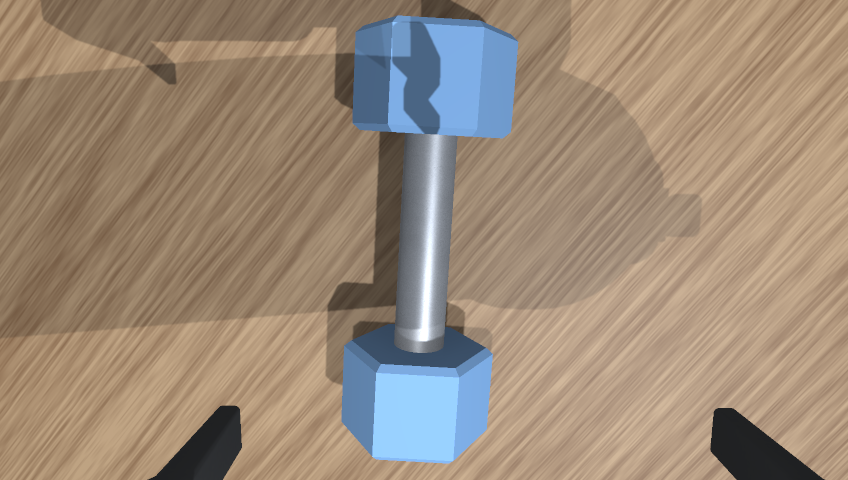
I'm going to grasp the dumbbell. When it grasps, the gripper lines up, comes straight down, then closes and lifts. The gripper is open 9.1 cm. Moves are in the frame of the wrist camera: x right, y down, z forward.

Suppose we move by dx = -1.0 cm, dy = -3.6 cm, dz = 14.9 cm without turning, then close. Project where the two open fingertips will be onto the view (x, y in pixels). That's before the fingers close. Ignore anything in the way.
[320, 241] and [527, 242]

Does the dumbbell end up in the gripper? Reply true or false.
false

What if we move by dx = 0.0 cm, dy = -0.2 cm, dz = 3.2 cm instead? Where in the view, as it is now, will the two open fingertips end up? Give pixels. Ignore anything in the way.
[279, 378] and [649, 380]

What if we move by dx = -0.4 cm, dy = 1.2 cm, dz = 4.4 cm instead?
[276, 421] and [617, 422]

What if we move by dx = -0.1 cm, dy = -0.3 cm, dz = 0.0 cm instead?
[237, 411] and [708, 414]

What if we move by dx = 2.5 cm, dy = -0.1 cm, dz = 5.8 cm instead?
[388, 363] and [704, 365]

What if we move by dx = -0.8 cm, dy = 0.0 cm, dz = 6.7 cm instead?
[282, 359] and [581, 361]

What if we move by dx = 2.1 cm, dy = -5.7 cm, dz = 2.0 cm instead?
[358, 148] and [761, 149]

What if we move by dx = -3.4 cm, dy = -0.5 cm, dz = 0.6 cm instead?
[83, 393] and [529, 395]
